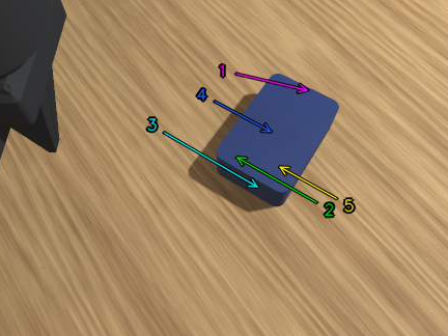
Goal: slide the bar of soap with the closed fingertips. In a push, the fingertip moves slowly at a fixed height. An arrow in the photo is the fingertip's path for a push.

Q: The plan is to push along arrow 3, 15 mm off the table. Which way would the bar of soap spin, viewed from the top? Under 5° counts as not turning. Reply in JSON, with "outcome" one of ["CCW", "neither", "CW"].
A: {"outcome": "CCW"}
